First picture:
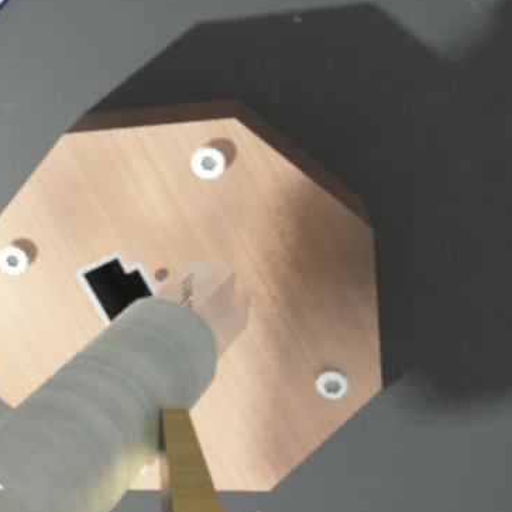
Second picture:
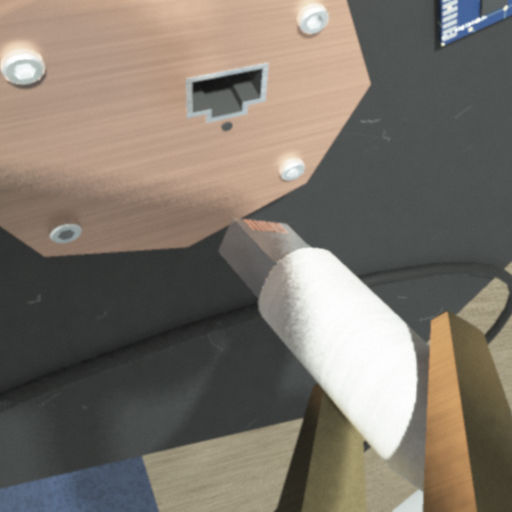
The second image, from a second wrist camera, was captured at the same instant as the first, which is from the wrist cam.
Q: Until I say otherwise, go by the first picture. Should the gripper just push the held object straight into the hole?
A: No. Swing the held object's rear end 18° right and 8° towards the camera, pivoting on its leading end. Turn it 30° counterclockwise, as seen from its rear end. Shift the held object 15.0 mm left and 12.0 mm away from the camera. Then slide it straight in.
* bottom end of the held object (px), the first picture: [214, 299]
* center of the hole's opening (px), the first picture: [116, 295]
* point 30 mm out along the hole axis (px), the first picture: [82, 381]
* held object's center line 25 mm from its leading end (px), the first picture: [135, 381]
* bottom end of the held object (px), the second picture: [252, 236]
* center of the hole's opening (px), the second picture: [227, 90]
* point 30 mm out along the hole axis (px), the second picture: [299, 225]
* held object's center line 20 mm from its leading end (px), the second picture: [313, 301]
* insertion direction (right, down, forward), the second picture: [-0.48, -0.71, 0.52]
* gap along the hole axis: 17.4 mm
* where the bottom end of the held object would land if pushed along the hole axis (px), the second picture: [218, 165]
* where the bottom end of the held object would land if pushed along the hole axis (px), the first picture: [219, 256]
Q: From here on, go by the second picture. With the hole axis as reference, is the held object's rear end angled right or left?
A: right
